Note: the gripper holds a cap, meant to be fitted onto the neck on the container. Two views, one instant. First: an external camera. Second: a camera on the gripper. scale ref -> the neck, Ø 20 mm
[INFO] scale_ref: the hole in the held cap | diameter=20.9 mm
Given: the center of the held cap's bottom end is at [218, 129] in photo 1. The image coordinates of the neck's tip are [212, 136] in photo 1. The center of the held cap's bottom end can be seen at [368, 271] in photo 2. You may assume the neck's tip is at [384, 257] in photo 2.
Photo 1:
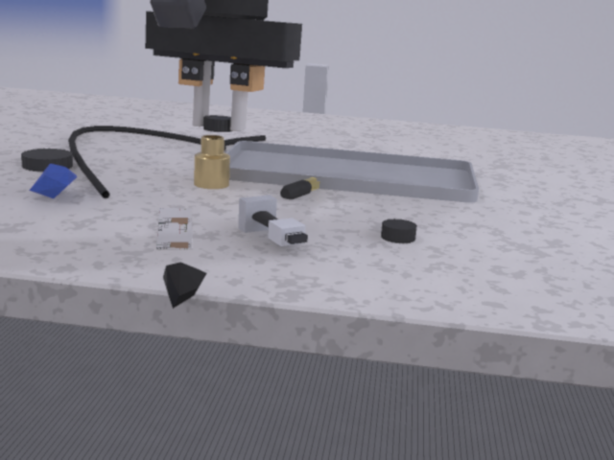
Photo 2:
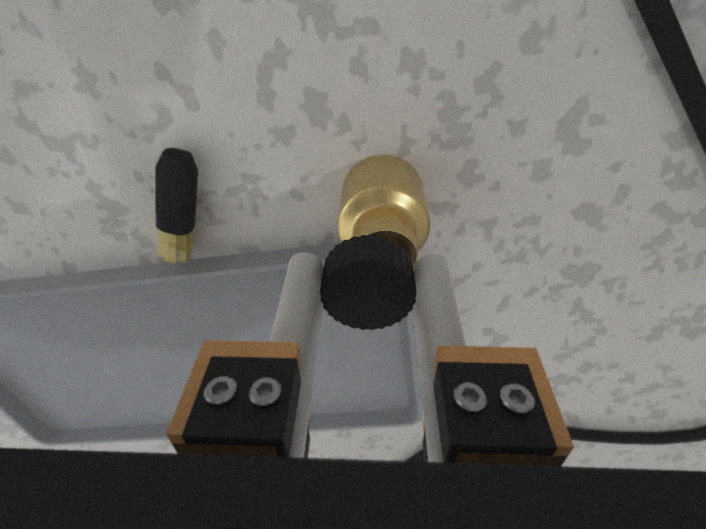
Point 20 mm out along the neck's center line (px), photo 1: [213, 114]
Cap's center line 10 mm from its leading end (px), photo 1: [218, 118]
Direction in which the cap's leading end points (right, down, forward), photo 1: [-0.07, 0.96, 0.27]
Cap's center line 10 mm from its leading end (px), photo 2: [368, 294]
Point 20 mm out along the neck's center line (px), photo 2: [386, 301]
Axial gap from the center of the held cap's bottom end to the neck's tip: 0.66 cm
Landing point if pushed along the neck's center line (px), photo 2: [368, 258]
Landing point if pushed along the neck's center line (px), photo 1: [218, 137]
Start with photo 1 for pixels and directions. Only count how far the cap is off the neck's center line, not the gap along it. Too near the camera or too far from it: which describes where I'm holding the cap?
Too near the camera.
